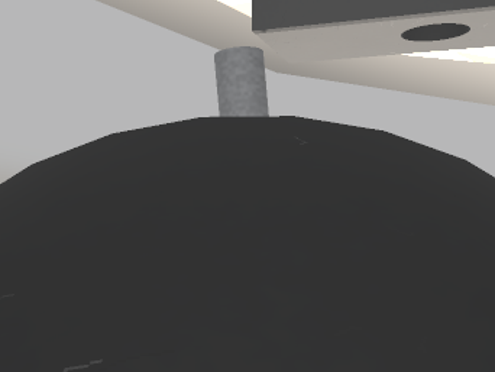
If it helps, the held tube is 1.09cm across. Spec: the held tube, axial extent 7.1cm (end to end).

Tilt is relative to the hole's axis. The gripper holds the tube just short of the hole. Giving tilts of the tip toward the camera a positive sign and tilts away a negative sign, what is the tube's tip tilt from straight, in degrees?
-2°
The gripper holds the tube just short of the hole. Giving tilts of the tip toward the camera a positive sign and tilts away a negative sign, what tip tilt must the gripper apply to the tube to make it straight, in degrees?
+2°
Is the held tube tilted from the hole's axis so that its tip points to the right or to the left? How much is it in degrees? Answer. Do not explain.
5° left
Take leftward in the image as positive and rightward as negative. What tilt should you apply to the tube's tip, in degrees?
-5°
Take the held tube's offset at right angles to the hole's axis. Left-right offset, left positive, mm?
41.7 mm
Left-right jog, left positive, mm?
-41.7 mm
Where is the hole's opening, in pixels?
(435, 32)
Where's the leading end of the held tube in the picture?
(238, 54)
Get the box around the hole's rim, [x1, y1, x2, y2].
[400, 23, 470, 41]
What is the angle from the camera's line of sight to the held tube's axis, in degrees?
74
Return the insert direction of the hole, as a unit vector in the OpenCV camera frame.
[-0.02, -1.00, -0.09]
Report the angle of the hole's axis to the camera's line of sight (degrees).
76
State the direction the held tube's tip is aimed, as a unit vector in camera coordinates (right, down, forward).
[-0.09, -1.00, -0.04]
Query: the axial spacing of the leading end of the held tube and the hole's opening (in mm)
2.6
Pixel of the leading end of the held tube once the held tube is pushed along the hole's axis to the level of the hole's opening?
(238, 42)
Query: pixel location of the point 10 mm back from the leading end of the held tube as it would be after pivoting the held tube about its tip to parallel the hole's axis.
(239, 100)
